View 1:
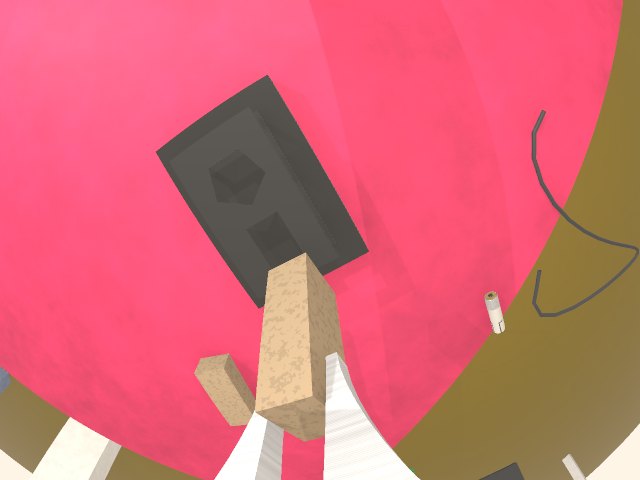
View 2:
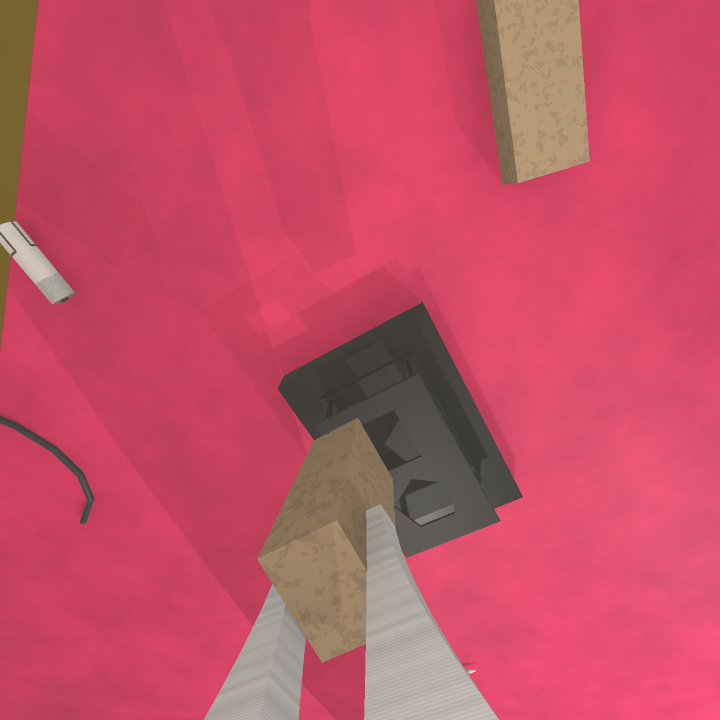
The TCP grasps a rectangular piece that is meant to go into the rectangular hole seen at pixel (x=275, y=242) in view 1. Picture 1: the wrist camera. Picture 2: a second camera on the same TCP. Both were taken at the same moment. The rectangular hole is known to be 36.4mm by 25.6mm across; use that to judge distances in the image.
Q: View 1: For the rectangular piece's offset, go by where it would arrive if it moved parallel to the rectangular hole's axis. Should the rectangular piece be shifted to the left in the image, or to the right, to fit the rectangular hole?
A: It should be shifted to the left.
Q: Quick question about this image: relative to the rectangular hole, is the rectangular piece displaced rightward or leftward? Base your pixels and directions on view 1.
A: It's displaced rightward.
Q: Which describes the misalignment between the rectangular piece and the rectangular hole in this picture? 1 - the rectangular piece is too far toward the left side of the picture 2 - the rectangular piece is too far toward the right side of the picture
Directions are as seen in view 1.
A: 2
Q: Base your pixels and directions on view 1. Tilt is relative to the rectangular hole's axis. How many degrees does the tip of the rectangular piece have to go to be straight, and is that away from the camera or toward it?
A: 12.3°, away from the camera
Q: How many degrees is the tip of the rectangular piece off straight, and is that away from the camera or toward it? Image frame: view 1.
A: 12.3°, toward the camera
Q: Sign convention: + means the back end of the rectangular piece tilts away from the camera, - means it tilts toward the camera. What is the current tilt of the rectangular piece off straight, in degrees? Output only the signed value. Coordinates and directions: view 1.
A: +12.3
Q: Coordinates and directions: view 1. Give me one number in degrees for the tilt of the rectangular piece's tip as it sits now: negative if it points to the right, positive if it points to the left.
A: +5.1°
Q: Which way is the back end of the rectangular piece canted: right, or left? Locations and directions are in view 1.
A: It's canted right.
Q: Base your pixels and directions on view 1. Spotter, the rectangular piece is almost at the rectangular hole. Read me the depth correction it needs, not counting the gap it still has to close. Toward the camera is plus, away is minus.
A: +8.9 mm
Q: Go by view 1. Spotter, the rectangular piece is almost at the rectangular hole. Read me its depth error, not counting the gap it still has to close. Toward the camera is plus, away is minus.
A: -8.9 mm
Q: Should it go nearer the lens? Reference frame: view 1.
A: Yes
